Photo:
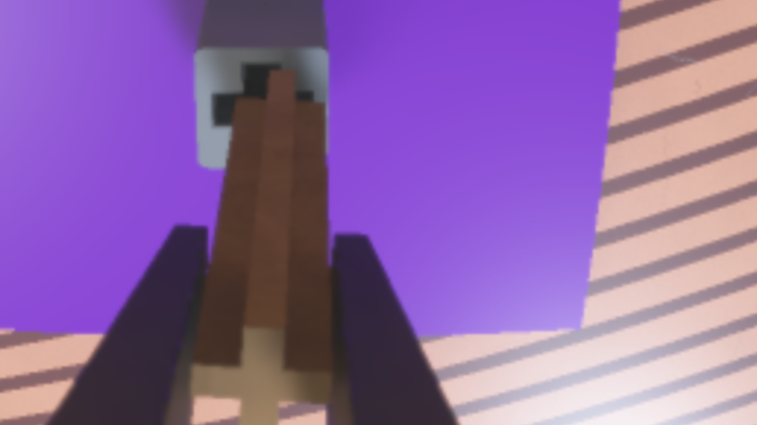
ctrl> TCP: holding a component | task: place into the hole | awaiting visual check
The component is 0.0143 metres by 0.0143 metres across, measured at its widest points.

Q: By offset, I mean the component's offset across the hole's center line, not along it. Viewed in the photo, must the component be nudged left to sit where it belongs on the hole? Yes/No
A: Yes
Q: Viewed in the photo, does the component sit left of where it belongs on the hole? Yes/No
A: No
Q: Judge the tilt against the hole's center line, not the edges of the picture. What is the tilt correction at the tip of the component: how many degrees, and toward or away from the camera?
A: 3° toward the camera
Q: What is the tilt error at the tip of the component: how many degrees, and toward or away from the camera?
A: 3° away from the camera
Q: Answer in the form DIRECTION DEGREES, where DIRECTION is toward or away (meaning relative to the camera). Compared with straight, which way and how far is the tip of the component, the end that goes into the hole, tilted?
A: away 3
